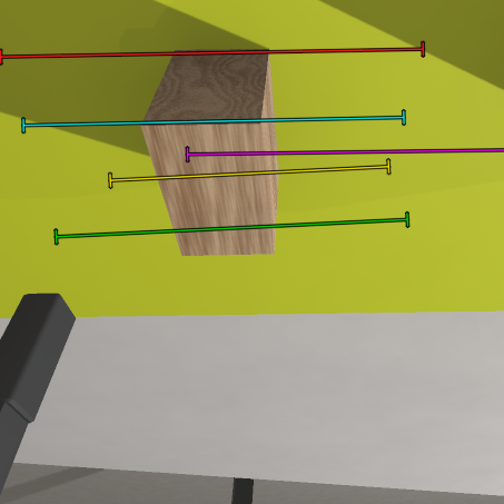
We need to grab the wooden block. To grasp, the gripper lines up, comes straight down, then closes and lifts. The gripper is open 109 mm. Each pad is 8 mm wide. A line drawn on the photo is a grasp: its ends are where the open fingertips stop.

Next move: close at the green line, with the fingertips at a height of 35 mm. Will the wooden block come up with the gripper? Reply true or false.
true
